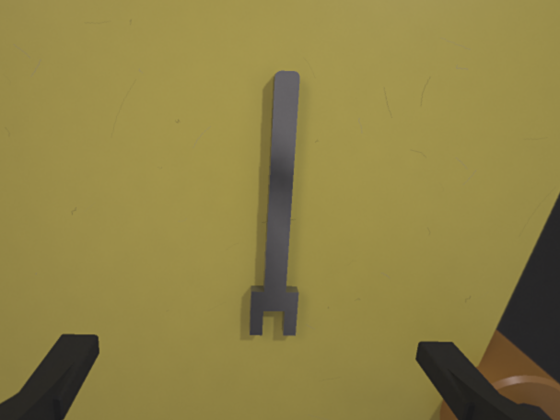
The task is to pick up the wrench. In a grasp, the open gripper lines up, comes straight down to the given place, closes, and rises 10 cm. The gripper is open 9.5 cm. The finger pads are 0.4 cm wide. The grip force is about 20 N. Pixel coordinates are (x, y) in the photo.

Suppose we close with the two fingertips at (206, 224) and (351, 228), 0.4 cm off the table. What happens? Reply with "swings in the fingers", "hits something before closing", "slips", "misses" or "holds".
holds
